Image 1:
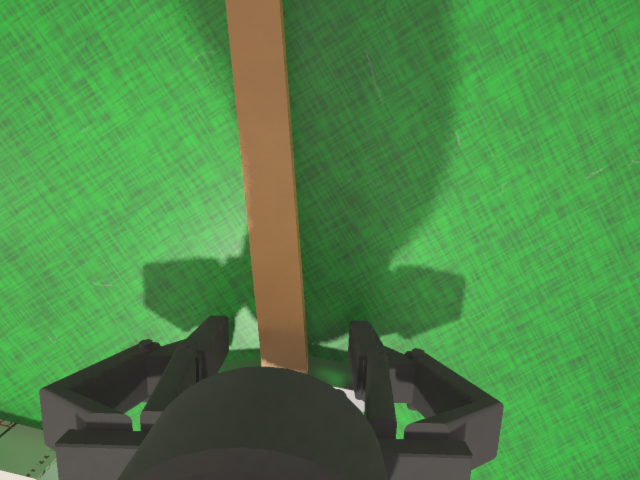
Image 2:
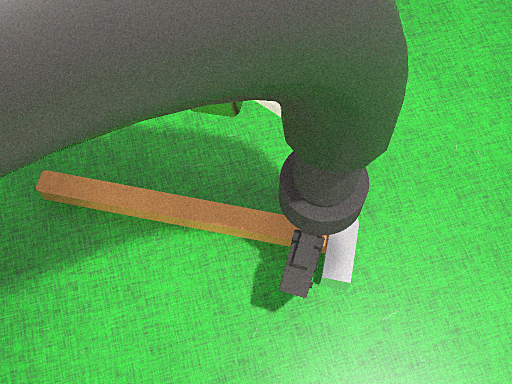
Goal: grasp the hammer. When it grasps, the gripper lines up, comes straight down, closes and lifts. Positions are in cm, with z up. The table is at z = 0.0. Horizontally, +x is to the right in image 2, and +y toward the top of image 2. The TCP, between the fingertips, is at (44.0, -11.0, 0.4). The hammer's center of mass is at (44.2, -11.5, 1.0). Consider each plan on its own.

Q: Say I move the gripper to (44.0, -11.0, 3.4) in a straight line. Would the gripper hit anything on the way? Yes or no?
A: No

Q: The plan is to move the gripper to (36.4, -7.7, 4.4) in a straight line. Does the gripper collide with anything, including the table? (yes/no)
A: no

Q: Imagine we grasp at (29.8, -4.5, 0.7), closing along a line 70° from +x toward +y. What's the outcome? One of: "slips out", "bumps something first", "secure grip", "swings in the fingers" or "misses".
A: bumps something first
